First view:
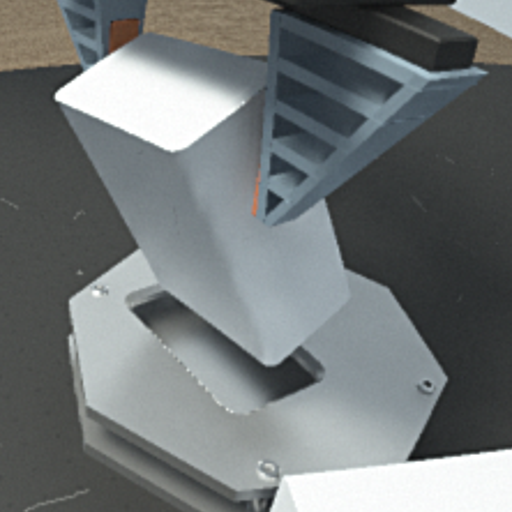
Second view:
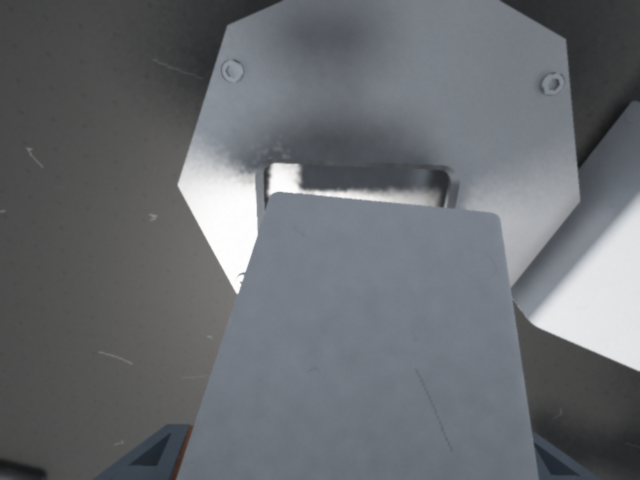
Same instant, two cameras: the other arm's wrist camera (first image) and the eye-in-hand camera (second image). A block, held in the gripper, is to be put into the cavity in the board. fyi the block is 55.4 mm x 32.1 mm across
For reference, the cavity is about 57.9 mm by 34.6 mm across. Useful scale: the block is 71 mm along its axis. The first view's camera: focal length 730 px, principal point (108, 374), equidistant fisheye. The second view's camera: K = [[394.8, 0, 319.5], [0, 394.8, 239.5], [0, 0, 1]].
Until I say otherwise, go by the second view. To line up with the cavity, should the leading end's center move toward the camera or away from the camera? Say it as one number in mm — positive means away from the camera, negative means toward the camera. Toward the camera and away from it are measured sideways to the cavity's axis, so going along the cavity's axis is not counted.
1.7
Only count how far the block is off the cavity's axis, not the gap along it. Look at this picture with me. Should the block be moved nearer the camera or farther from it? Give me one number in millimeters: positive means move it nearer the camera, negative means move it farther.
-1.7 mm
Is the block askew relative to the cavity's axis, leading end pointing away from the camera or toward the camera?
toward
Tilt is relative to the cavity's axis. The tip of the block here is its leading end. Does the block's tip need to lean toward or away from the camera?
It needs to lean away from the camera.
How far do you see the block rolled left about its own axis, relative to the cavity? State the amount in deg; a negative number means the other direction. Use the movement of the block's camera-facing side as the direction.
1
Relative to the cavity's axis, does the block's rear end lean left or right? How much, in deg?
14° left
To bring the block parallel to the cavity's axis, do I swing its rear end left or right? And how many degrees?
14° right
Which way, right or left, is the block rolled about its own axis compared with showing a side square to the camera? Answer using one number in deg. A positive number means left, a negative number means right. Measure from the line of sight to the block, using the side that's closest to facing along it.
-2
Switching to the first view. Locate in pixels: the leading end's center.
(249, 287)
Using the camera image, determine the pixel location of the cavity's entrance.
(222, 334)
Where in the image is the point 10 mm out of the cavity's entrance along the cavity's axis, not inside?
(227, 308)
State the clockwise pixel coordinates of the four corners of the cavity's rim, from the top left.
(125, 298), (210, 271), (324, 373), (236, 413)
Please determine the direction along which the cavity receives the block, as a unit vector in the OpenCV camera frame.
[-0.05, 0.73, 0.68]
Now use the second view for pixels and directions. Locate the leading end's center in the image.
(376, 241)
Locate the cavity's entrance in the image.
(354, 221)
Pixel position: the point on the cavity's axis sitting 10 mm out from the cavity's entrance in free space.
(356, 235)
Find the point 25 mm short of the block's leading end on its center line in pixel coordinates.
(367, 327)
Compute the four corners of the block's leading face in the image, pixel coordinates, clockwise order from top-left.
(268, 189), (504, 213), (466, 285), (281, 262)
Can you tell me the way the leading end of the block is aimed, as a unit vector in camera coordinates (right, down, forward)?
[0.16, -0.79, 0.60]
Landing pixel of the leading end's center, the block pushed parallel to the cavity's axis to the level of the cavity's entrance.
(368, 213)
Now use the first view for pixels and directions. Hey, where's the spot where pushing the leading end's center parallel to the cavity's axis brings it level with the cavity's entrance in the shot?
(238, 339)
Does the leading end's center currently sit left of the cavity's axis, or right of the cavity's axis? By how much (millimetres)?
5.2 mm right
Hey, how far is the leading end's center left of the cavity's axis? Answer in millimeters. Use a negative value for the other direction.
-5.2
